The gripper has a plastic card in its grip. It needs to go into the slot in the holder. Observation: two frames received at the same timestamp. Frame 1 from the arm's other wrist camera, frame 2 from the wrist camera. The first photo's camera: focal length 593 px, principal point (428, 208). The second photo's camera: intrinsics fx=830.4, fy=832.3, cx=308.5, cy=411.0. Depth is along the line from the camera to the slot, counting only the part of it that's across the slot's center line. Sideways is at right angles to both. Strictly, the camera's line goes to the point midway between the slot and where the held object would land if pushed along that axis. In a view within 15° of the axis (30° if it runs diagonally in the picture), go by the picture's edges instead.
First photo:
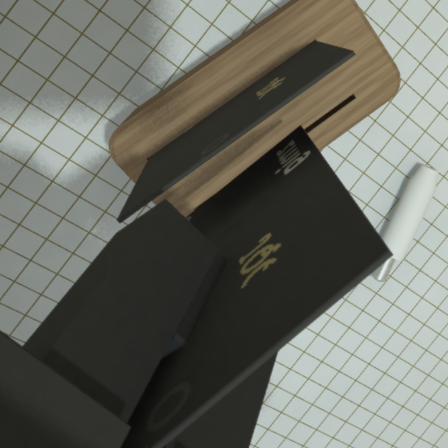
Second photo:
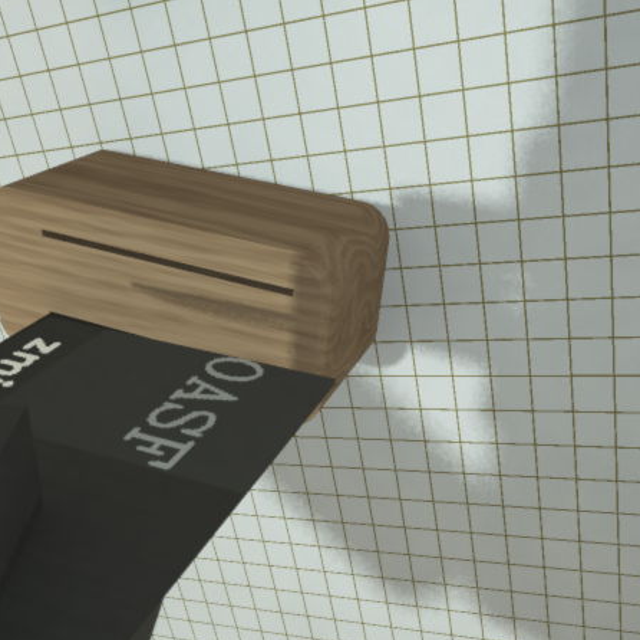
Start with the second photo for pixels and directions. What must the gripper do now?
Roll the plastic card 3.1° clockwise, as seen from its tail end. Shift the plastic card 14.6 mm toward the top of the picture and 9.2 mm to the far side. Then slide it straight in.
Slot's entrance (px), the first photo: (275, 152)
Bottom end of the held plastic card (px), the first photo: (214, 196)
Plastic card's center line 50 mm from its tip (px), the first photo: (210, 279)
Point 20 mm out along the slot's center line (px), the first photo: (282, 169)
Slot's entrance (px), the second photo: (161, 261)
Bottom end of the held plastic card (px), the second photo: (184, 347)
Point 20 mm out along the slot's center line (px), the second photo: (100, 299)
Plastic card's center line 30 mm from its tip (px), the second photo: (77, 435)
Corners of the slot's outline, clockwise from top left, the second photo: (45, 230), (288, 288), (288, 295), (45, 237)
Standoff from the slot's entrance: 20.5 mm
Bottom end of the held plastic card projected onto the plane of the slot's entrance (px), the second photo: (239, 303)
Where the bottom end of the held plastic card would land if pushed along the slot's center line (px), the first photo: (215, 175)
